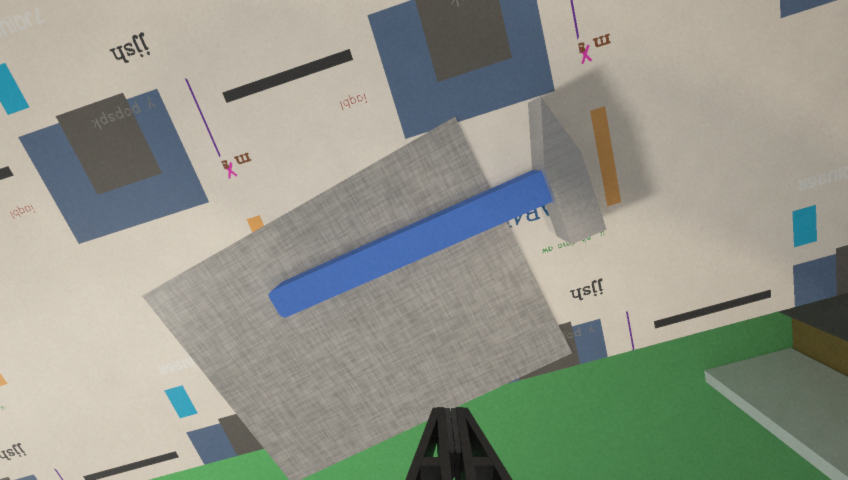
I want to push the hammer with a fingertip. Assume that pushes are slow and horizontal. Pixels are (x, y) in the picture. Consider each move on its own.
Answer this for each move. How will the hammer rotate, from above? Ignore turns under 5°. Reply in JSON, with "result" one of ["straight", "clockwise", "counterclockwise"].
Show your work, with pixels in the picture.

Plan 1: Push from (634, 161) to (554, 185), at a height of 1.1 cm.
Center of mass: (542, 190)
Looking along the push, its line passes 0.1 cm right of the center of mass.
That leaves almost no lever to turn it.
Answer: {"result": "straight"}

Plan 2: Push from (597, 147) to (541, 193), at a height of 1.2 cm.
Center of mass: (542, 190)
Looking along the push, its line passes 0.1 cm left of the center of mass.
That leaves almost no lever to turn it.
Answer: {"result": "straight"}

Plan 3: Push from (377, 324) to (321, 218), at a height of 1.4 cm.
Center of mass: (542, 190)
Looking along the push, its line passes 15.8 cm left of the center of mass.
Pushing on the left turns it clockwise.
Answer: {"result": "clockwise"}

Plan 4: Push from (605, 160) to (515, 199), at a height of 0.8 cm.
Center of mass: (542, 190)
Looking along the push, its line passes 0.1 cm right of the center of mass.
That leaves almost no lever to turn it.
Answer: {"result": "straight"}

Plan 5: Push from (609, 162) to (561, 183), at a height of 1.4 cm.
Center of mass: (542, 190)
Looking along the push, its line passes 0.1 cm left of the center of mass.
That leaves almost no lever to turn it.
Answer: {"result": "straight"}
